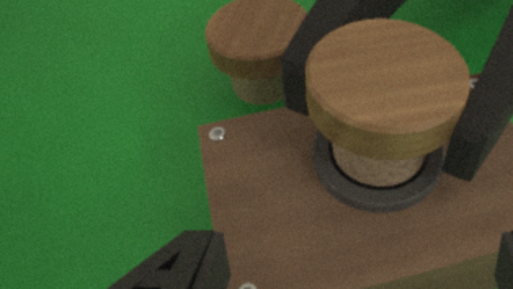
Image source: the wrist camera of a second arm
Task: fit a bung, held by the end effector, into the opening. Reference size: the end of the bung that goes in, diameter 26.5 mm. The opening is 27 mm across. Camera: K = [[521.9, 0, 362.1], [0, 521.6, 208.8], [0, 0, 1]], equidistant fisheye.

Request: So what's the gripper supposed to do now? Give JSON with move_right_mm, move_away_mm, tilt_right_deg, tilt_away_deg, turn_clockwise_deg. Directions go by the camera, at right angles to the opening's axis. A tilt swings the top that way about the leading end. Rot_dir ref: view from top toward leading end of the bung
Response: {"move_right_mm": 0.0, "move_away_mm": 0.0, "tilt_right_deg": 0, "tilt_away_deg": 0, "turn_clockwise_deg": 0}
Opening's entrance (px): (379, 148)
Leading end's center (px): (379, 147)
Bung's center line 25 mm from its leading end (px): (387, 81)
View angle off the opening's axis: 38°
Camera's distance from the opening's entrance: 13.9 cm
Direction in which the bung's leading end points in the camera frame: [-0.05, 0.52, 0.85]
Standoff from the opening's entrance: 0.2 mm
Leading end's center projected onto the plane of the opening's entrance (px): (379, 148)
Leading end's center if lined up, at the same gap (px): (379, 147)
